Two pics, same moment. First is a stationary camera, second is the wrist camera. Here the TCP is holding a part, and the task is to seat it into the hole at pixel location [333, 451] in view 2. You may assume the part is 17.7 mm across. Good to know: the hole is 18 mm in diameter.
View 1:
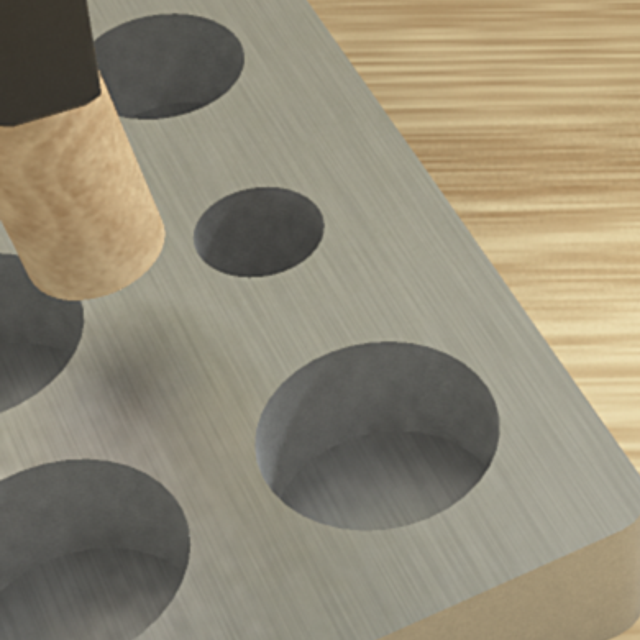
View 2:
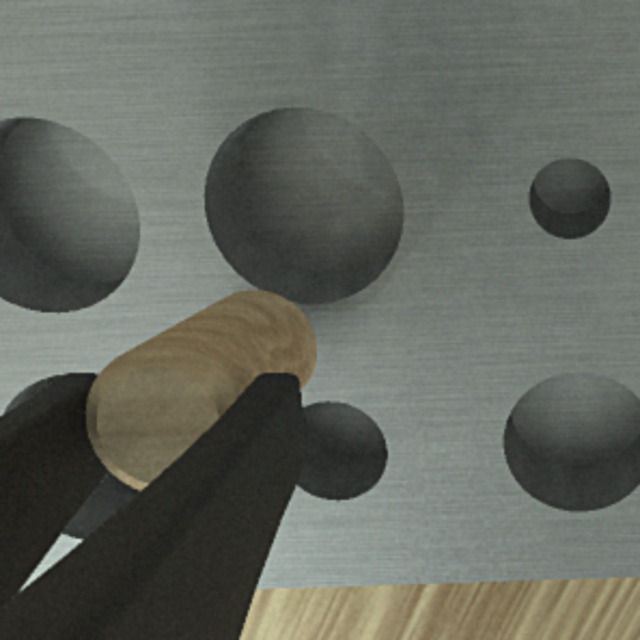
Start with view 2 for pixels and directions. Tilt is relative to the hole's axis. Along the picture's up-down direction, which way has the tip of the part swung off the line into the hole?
Downward
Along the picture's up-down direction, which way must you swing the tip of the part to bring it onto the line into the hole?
Upward
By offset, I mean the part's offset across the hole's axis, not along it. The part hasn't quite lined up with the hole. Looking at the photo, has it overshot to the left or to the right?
It has overshot to the left.
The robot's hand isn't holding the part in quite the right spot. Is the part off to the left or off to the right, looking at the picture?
It's off to the left.
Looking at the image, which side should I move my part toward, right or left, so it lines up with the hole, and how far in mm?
Right, 7.0 mm
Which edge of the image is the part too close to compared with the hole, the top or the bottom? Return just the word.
top
